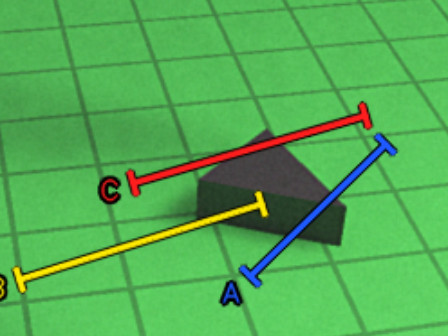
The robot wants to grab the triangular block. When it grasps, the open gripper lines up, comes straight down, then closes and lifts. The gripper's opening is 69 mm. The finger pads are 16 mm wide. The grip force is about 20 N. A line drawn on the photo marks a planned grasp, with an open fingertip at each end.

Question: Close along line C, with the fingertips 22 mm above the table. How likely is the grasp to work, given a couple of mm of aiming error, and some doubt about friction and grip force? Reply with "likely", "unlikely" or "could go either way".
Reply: unlikely
